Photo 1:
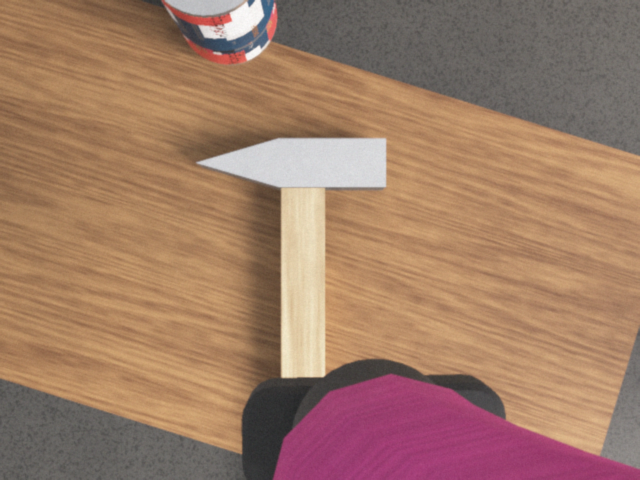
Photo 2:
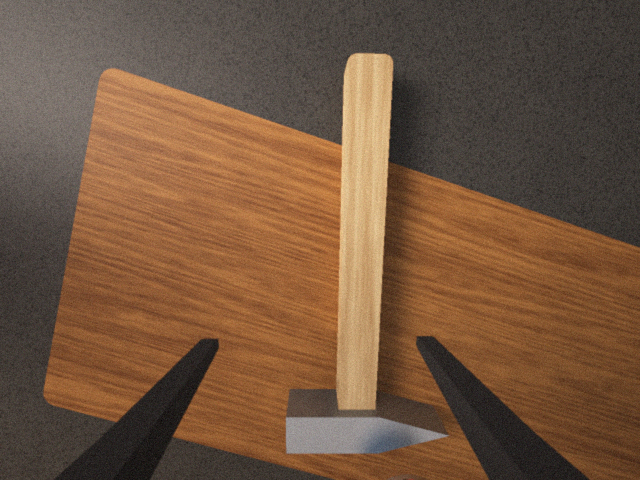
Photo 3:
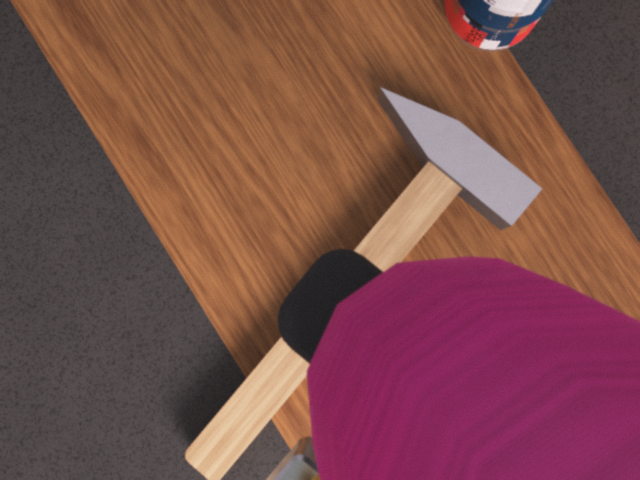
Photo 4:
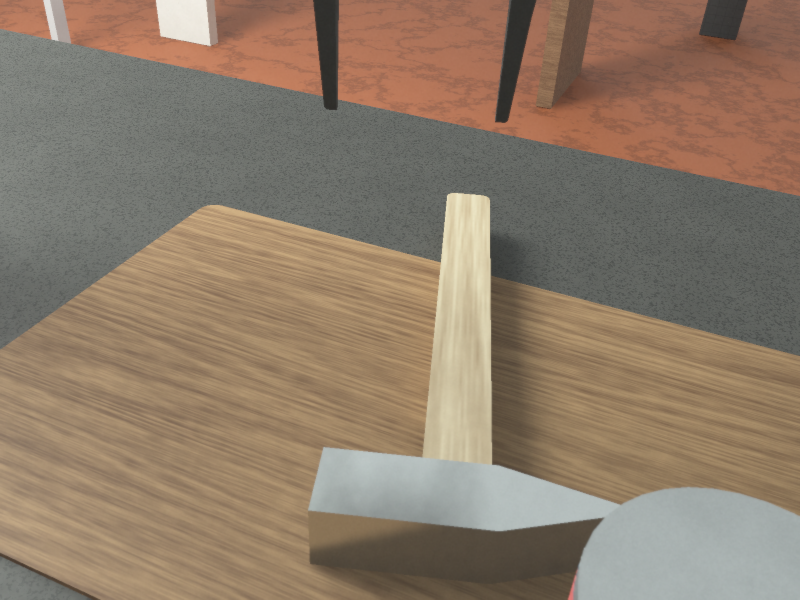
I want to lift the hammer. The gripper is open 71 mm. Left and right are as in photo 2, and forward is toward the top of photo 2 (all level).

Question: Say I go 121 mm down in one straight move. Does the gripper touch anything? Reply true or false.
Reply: true
